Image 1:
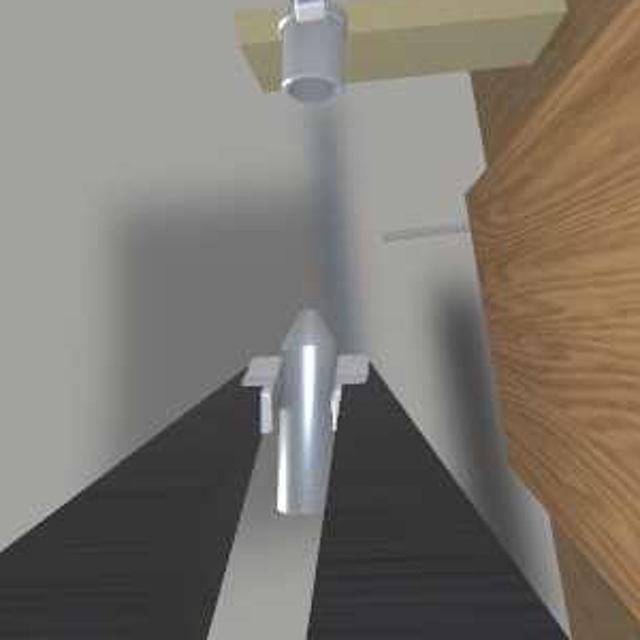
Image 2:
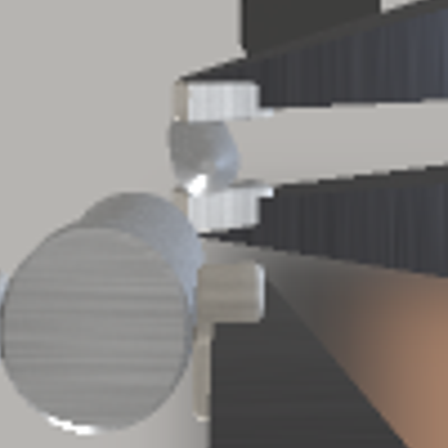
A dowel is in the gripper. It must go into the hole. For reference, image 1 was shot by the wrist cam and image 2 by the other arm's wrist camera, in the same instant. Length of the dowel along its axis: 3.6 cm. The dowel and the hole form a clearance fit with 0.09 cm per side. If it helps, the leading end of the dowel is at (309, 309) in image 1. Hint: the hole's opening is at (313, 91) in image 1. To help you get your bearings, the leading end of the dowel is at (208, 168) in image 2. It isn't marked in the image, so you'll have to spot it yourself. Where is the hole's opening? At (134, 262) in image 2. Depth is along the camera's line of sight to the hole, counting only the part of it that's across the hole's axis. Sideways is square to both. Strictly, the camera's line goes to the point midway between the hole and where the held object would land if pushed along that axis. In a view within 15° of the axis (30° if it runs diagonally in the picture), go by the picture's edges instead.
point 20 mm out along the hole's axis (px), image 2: (160, 220)
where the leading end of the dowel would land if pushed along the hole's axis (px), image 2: (156, 265)
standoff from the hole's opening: 56 mm
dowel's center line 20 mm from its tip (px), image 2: (201, 149)

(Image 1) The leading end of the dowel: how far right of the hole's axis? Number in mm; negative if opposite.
-1

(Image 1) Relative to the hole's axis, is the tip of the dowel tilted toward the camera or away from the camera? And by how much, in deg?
10 degrees toward
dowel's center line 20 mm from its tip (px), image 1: (307, 412)

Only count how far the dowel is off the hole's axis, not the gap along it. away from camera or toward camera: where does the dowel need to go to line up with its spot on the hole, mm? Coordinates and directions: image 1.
away from camera, 2 mm

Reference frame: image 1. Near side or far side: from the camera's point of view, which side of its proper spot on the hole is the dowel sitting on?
Near side
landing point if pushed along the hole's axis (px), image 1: (311, 86)
